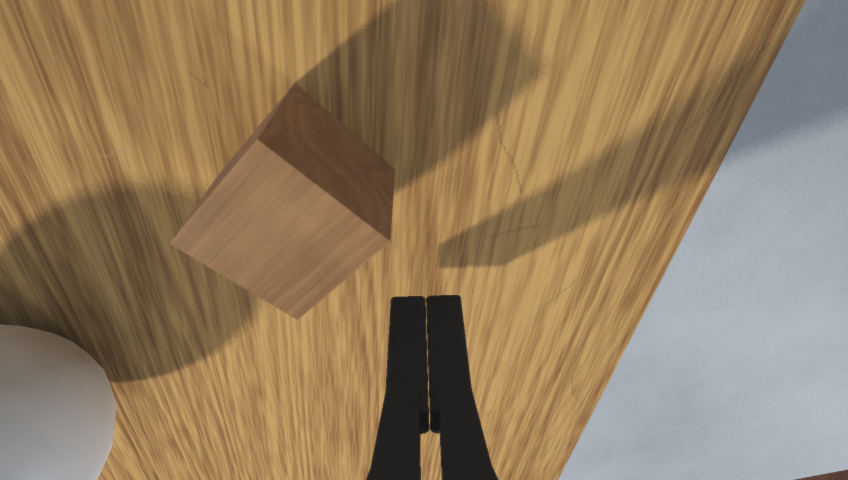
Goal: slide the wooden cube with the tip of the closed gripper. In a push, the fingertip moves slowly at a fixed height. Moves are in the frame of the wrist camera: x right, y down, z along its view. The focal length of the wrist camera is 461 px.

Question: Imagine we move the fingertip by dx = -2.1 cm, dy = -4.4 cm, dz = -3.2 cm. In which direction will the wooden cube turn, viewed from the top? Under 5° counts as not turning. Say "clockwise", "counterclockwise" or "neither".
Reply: counterclockwise

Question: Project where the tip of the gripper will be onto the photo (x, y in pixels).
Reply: [335, 140]

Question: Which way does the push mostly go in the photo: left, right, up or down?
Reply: up

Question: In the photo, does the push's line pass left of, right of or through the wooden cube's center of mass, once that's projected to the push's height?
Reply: Right of it

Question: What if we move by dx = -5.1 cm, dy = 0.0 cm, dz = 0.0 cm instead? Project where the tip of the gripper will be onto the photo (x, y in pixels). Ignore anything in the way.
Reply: [259, 306]

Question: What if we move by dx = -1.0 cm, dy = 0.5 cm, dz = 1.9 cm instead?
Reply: [396, 312]
